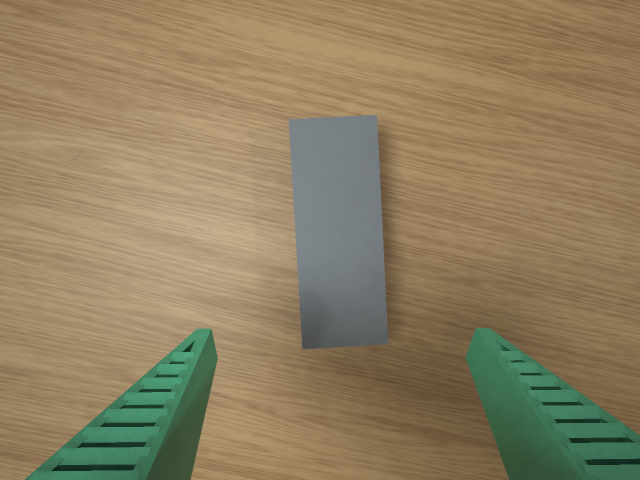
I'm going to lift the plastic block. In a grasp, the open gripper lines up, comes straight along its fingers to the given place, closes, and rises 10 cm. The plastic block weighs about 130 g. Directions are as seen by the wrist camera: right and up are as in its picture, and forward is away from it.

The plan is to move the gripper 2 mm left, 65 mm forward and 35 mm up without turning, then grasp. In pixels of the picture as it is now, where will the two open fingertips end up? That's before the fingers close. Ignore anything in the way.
(248, 241) and (414, 242)

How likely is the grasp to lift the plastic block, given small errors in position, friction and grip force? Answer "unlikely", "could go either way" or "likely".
likely

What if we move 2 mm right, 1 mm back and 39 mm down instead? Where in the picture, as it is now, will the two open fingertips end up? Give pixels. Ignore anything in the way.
(220, 458) and (477, 455)

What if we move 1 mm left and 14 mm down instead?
(212, 383) and (468, 381)

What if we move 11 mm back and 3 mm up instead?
(204, 344) and (485, 344)

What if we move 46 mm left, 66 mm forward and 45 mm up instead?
(167, 222) and (334, 223)

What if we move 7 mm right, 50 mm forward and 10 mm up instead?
(260, 291) and (441, 291)

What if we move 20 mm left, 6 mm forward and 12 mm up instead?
(164, 306) and (408, 306)

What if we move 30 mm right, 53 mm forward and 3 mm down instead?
(305, 317) and (482, 317)
